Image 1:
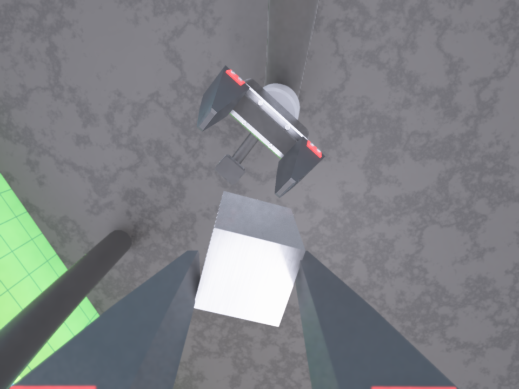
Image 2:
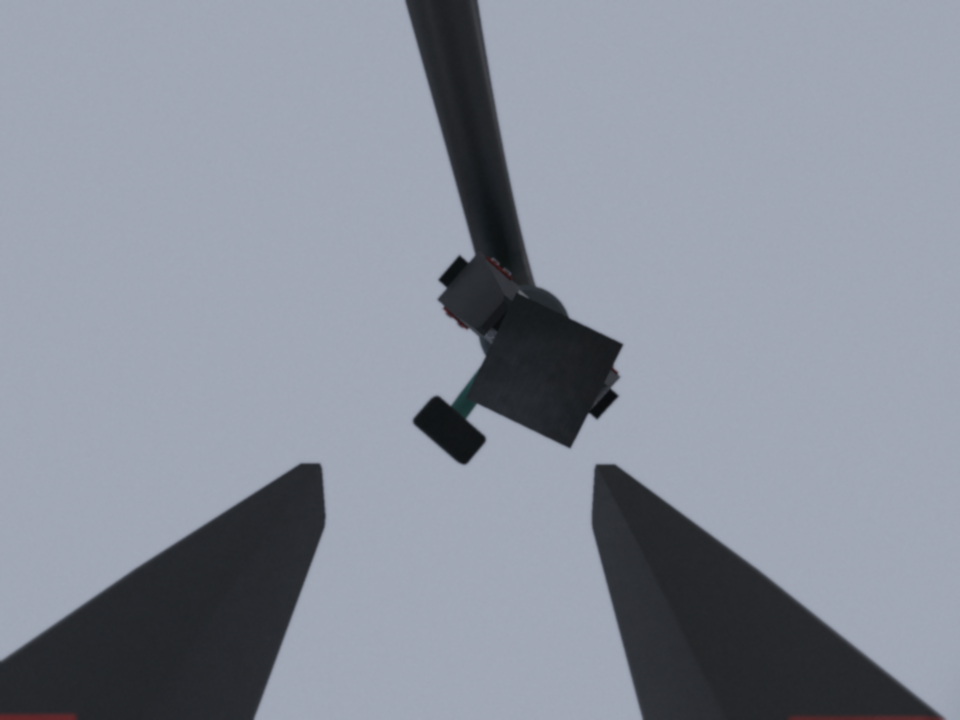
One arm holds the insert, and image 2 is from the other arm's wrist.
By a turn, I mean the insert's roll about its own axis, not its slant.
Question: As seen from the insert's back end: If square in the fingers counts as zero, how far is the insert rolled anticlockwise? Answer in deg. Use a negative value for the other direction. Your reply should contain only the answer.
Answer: -16
